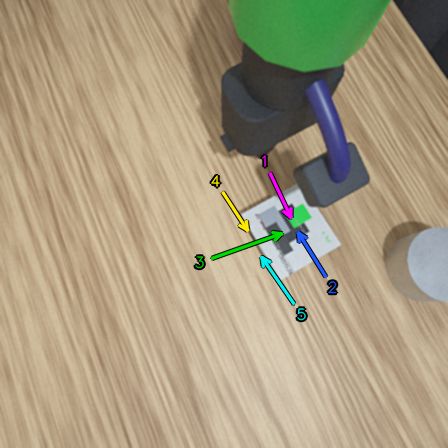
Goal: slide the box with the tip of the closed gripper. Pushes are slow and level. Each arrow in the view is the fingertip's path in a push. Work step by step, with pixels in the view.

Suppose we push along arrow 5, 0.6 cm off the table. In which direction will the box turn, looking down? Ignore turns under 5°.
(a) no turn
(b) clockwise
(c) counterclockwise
Center of mass: (288, 231)
Path: (293, 303) to (262, 257)
Looking along the push, its line passes 3.8 cm left of the center of mass.
Pushing on the left turns it clockwise.
Answer: b
